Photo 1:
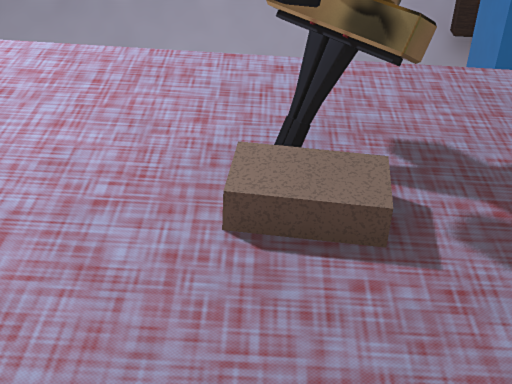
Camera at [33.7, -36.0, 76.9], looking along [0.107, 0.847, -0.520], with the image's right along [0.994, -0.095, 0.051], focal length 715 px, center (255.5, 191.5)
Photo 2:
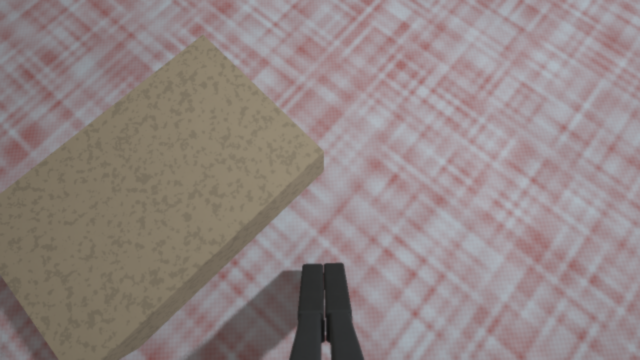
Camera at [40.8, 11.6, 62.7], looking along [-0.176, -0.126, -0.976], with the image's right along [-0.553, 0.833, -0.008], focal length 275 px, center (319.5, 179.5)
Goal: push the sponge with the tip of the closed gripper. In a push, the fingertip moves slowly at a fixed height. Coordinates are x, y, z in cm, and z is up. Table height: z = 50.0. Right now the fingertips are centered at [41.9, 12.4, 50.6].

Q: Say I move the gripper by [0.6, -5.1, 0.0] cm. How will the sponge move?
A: It slides along with almost no turn.
